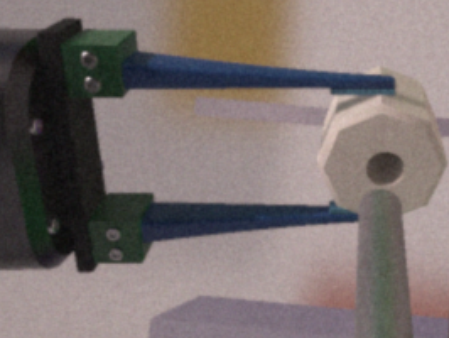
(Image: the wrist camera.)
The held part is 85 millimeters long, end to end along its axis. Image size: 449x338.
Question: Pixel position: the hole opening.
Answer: (385, 169)
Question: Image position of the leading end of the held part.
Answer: (380, 208)
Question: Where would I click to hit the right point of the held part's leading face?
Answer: (401, 207)
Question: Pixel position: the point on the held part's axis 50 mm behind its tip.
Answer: (383, 327)
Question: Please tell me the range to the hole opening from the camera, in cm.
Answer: 20.1 cm
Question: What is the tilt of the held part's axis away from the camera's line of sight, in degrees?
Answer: 30.5°
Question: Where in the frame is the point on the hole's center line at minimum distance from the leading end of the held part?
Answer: (387, 208)
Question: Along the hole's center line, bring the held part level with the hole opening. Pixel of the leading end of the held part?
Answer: (379, 168)
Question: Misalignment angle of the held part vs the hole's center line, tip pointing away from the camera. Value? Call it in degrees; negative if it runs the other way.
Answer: 0.0
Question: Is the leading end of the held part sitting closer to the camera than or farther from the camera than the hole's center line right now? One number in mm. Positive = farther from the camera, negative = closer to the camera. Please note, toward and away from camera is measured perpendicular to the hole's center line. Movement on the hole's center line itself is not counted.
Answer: -0.3
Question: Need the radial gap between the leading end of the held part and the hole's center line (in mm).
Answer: 2.0 mm
